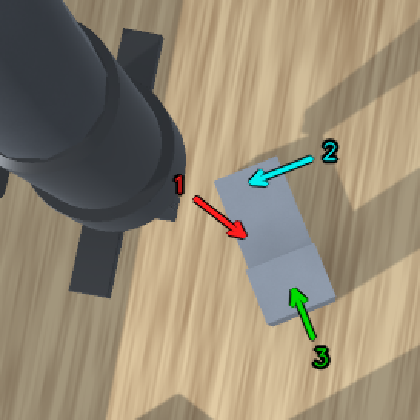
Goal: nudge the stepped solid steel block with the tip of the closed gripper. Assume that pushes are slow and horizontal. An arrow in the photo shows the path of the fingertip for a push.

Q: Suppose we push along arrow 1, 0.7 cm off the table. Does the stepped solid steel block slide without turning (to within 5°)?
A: No.
